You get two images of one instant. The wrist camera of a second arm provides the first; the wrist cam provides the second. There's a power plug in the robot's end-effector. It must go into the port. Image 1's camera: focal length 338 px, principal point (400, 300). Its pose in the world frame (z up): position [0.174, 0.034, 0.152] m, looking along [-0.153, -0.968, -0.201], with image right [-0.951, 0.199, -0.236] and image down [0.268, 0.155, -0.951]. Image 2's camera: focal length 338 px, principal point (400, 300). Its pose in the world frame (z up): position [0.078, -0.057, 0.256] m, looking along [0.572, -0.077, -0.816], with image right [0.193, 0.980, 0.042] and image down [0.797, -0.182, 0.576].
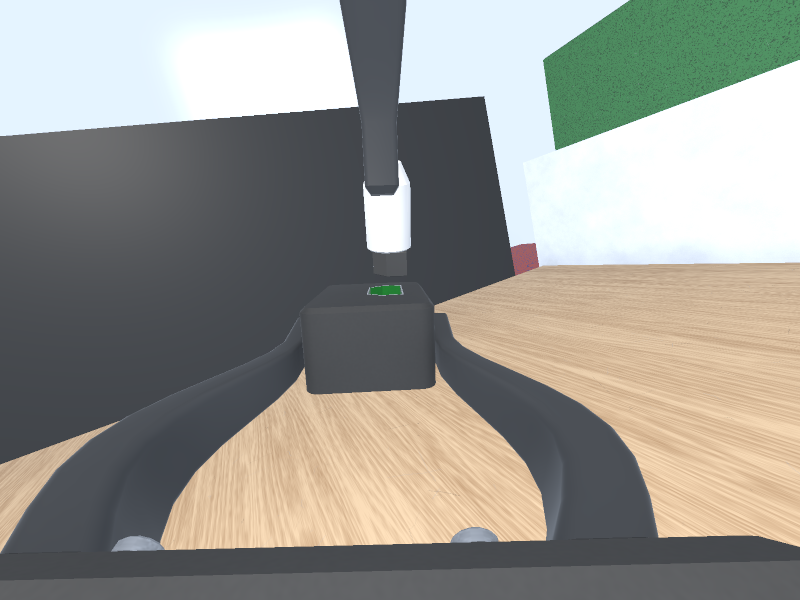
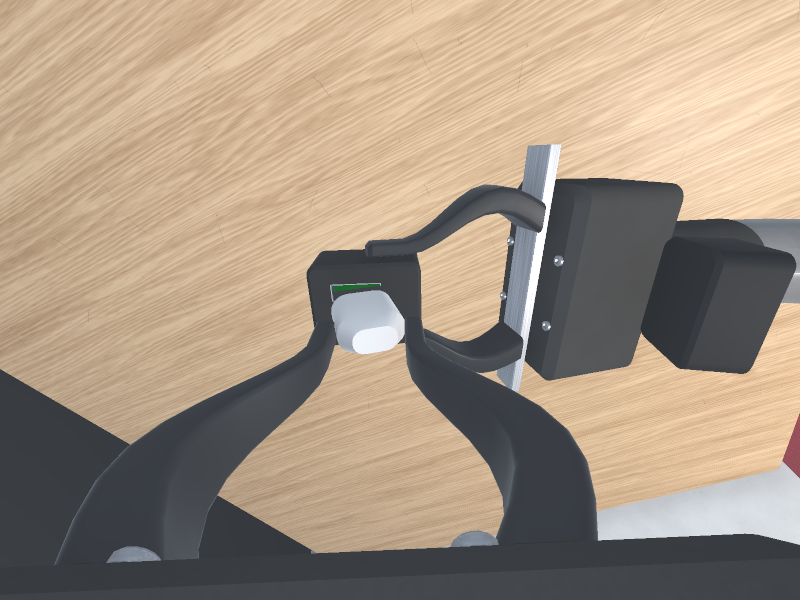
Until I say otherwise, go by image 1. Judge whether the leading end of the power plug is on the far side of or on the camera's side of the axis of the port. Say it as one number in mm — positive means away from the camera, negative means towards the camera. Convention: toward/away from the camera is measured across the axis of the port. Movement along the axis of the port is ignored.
-2
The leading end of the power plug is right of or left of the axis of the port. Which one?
Right
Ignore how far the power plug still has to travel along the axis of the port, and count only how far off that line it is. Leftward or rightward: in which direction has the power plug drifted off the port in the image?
Rightward
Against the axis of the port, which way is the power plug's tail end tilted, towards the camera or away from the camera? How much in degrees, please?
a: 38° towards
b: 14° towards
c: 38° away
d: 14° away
b
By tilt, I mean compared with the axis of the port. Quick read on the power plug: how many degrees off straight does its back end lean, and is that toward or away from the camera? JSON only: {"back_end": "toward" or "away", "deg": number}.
{"back_end": "toward", "deg": 14}
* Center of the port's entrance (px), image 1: (385, 290)
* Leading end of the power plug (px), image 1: (389, 266)
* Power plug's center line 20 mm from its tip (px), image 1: (387, 209)
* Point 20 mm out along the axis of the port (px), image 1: (382, 234)
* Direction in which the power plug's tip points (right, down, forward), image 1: [0.02, 0.91, 0.42]
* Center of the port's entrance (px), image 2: (356, 296)
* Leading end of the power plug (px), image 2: (358, 300)
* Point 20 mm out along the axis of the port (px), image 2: (351, 317)
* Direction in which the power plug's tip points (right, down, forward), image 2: [-0.27, -0.38, 0.89]
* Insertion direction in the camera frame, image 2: [-0.02, -0.40, 0.92]
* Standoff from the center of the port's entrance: 9 mm
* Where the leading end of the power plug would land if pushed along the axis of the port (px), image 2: (360, 292)
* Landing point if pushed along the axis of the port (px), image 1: (390, 290)
